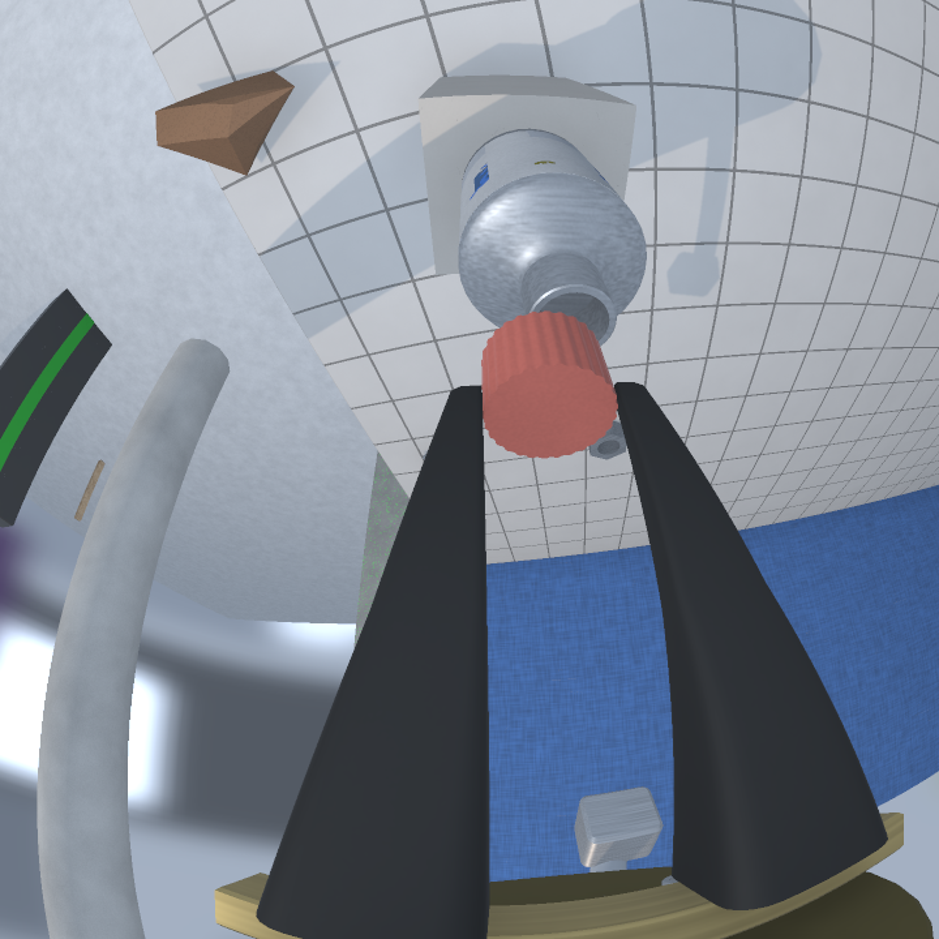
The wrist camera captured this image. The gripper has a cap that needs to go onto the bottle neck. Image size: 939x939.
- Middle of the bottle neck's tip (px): (572, 323)
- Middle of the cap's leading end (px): (541, 361)
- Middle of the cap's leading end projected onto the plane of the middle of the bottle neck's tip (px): (539, 345)

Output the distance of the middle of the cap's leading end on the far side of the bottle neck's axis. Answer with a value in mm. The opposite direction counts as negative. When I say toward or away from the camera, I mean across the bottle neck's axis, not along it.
3.9
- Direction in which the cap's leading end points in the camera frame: [0.00, -0.81, 0.59]

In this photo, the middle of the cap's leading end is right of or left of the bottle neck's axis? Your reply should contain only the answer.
Left
